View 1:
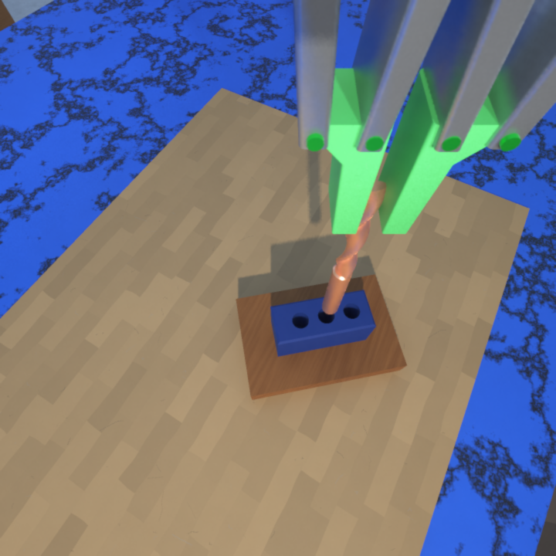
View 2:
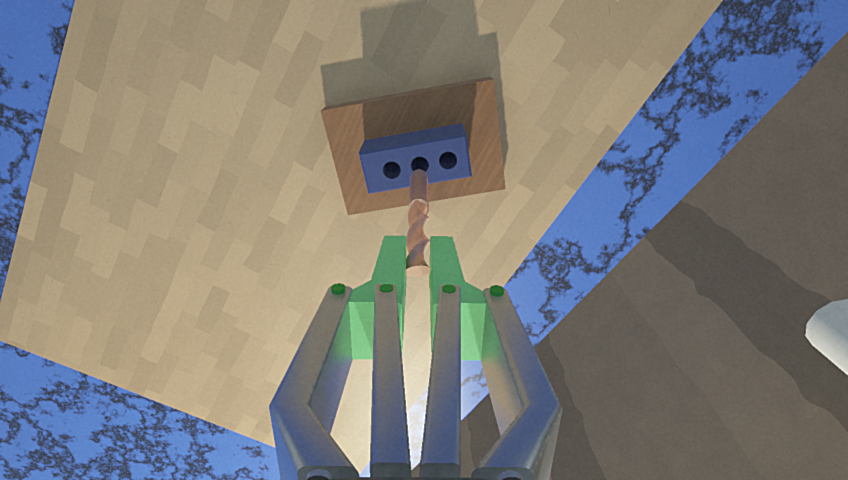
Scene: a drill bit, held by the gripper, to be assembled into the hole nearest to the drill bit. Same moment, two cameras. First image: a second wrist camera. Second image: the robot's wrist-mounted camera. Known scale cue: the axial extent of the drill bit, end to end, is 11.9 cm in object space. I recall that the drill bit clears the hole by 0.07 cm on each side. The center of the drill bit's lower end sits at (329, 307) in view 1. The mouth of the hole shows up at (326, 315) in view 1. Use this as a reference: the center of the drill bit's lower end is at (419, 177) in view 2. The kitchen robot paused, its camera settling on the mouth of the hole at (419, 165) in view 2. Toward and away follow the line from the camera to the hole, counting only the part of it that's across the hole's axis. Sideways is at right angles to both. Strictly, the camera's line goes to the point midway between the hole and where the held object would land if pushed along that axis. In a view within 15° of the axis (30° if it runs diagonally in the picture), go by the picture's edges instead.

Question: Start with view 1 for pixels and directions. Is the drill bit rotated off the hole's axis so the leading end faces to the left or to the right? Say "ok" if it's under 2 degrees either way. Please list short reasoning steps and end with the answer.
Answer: Leading end at (329, 307)
50 mm back along its center line: (341, 273)
If it were straight, that would be at (341, 273)
The difference has a component of 0.0 px to the right
At about 1.9 px/mm, that's 0.0 / 1.9 = 0.0 mm
Its back end leans asin(0.0 / 50) = 0° that way
Answer: ok
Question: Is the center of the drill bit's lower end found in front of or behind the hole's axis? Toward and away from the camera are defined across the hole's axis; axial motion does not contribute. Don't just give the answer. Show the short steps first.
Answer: View 1: leading end at (329, 307), hole at (326, 315)
View 2: leading end at (419, 177), hole at (419, 165)
Let g be the gap along the axis, d the offset away from view 1's camera, and s the offset to the right in view 1
s ≈ 0.3 mm
In view 1 it looks 6.0 mm out along the axis: 0.37 g + 0.93 d = 6.0
In view 2 it looks 7.3 mm out along the axis: 0.28 g - 0.89 d + 0.35 s = 7.3
Solving: g = 20.4 mm, d = -1.7 mm
Answer: In front
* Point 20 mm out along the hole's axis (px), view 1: (329, 305)
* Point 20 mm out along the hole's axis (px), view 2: (419, 174)
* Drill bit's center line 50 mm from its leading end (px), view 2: (418, 206)
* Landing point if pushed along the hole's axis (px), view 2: (419, 167)
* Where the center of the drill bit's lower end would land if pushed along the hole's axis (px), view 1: (325, 317)
